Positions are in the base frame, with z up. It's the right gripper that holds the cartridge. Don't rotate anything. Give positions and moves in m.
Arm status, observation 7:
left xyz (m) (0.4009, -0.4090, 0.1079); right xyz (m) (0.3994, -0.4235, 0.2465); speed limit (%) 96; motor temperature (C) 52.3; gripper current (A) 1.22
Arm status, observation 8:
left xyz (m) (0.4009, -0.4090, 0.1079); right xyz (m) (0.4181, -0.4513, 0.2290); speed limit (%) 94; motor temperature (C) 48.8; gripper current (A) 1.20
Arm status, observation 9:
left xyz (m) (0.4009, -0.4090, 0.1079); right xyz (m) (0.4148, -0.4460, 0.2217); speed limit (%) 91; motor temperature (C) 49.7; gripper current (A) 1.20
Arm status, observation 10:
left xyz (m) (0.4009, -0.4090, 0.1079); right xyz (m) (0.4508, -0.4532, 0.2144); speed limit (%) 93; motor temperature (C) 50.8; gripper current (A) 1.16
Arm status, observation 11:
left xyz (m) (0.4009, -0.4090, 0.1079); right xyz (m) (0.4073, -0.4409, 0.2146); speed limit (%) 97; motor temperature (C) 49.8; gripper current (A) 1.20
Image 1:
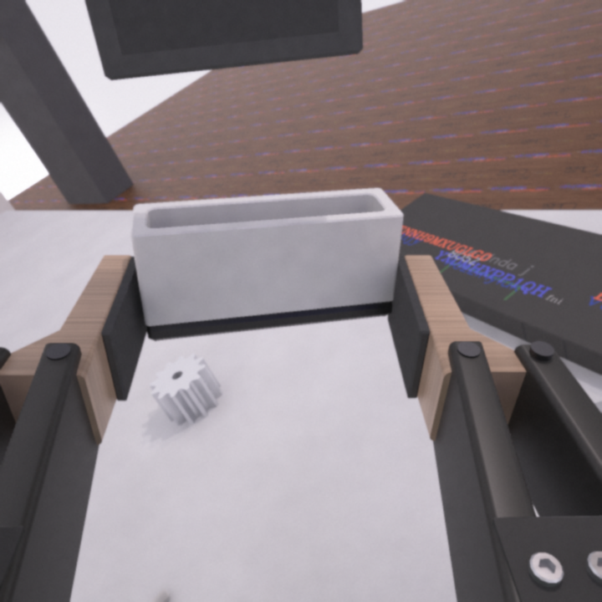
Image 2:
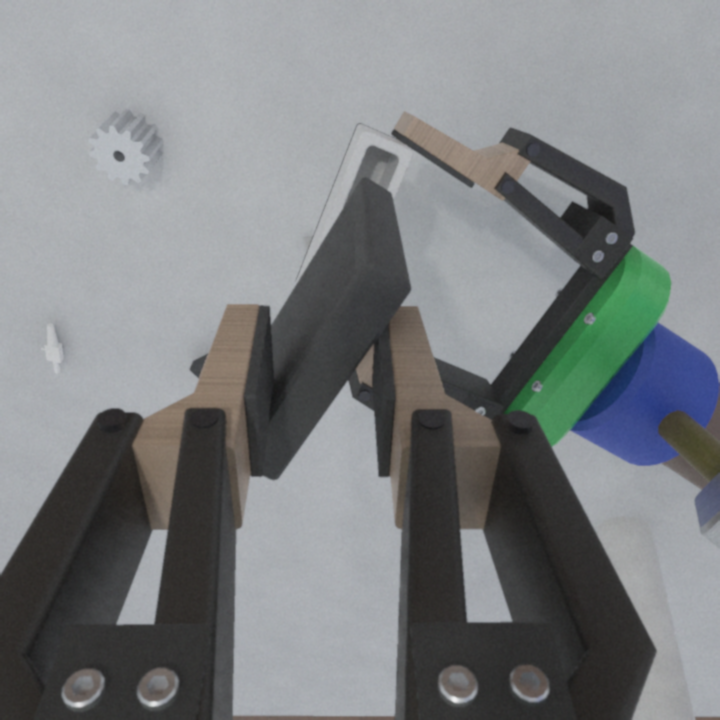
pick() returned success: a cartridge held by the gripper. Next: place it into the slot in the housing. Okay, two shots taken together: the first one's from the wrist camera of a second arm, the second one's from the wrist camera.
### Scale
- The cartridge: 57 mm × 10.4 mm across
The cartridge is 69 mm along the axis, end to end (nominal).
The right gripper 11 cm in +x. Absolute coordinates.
(0.5173, -0.4409, 0.2146)

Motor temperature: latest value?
49.8 C
